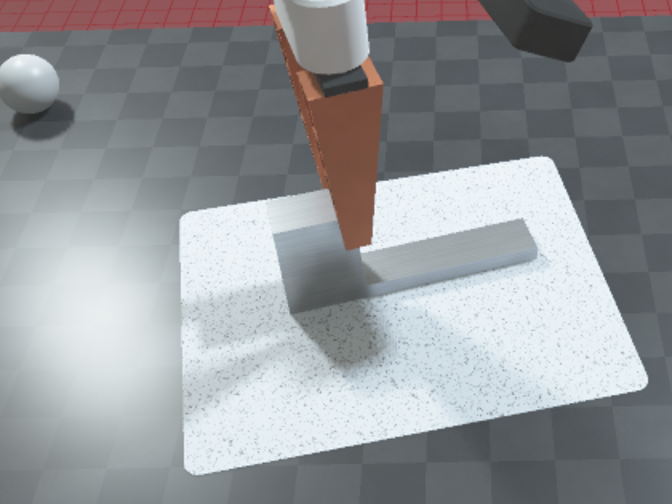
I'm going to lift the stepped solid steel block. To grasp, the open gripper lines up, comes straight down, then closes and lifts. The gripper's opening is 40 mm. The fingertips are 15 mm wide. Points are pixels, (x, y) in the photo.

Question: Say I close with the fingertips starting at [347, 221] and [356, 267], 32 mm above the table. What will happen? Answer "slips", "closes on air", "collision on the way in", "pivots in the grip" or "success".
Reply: success
